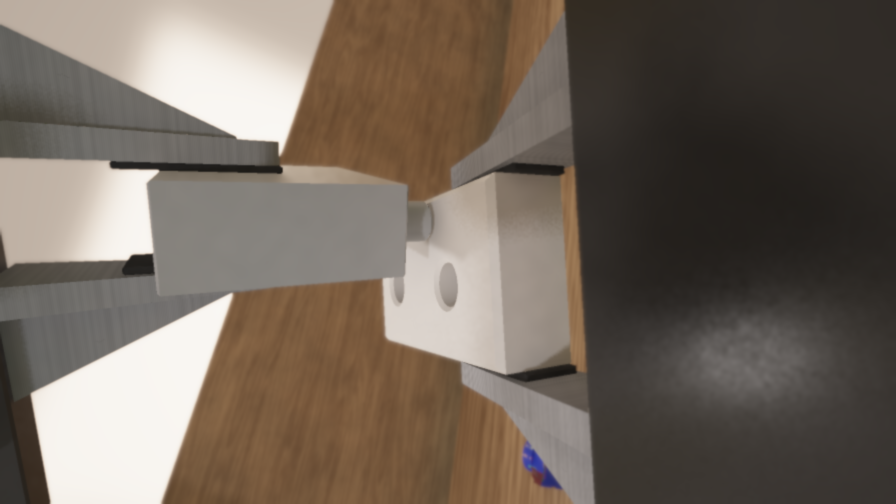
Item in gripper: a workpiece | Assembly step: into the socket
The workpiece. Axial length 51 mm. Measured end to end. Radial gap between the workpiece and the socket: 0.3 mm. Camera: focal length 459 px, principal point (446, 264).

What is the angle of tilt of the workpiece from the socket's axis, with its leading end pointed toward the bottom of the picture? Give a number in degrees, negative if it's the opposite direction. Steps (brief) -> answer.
Leading end at (400, 211)
50 mm back along its center line: (166, 214)
If it were straight, that would be at (166, 208)
The difference has a component of 6.6 px toward the bottom of the picture
At about 5.04 px/mm, that's 6.6 / 5.04 = 1.3 mm
Its rear end leans asin(1.3 / 50) = 1° that way, so its leading end points toward the top of the picture
Answer: -1

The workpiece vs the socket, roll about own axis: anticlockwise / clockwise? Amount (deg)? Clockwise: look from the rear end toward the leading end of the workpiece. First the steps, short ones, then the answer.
Across its leading end, its midline runs from (400, 228) to (401, 194)
Matched to the socket, that would run from (402, 228) to (399, 194)
So it's rolled about 17° clockwise
Answer: clockwise, 17 degrees

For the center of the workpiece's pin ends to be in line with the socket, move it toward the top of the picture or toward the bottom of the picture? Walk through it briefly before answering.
Leading end at (400, 211), socket at (418, 285)
Gap along the axis ≈ 1.2 mm
Pushed straight in, it lands at (405, 211)
Its miss has a component of 73.7 px toward the top of the picture
Scale that way ≈ 4.1 px/mm
Offset = 73.7 / 4.1 = 18.0 mm
Answer: down

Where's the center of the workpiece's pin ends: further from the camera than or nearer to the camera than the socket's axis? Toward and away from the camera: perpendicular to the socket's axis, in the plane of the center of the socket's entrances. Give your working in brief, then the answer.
Leading end at (400, 211), socket at (418, 285)
Gap along the axis ≈ 1.2 mm
Pushed straight in, it lands at (405, 211)
Its miss has a component of 11.0 px further from the camera
Scale that way ≈ 1.58 px/mm
Offset = 11.0 / 1.58 = 7.0 mm
Answer: further
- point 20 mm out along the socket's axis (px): (333, 290)
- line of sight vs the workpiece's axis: 68 degrees
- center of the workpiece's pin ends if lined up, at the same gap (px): (413, 285)
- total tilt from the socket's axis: 2 degrees
